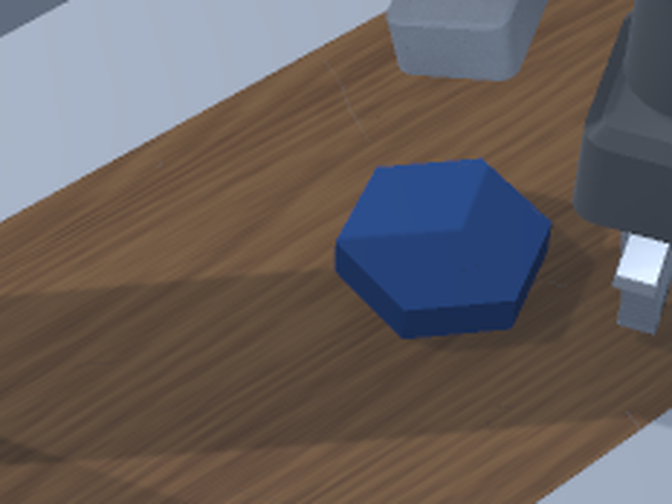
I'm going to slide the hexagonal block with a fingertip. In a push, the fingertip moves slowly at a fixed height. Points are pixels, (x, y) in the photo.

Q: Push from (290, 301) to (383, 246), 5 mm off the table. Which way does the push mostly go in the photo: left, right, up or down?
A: right

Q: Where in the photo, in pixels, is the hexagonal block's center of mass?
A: (443, 246)

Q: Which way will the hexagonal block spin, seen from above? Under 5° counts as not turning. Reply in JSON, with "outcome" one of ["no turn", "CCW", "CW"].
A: {"outcome": "CW"}
